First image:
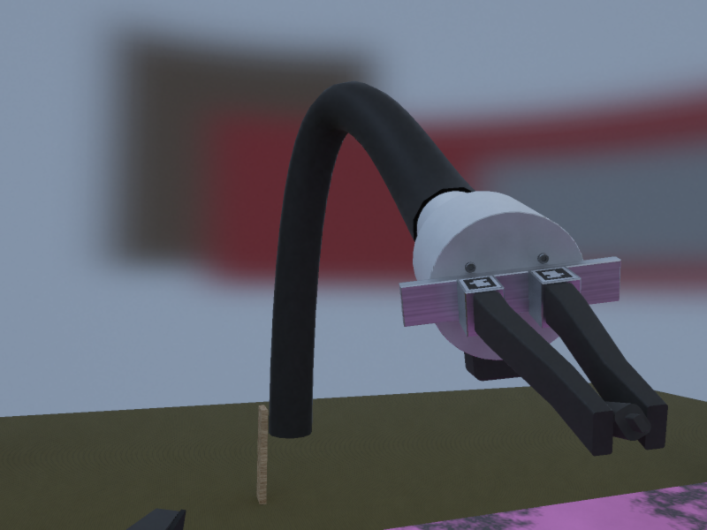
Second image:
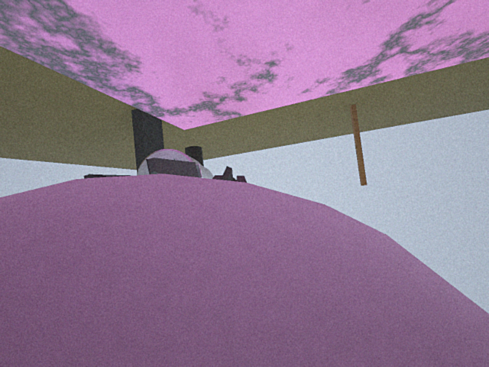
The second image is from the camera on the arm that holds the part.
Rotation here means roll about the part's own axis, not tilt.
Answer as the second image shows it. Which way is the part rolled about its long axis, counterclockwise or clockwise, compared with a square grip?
Clockwise
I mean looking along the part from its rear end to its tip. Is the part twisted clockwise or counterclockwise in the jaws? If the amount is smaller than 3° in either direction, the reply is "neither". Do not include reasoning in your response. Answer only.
Clockwise
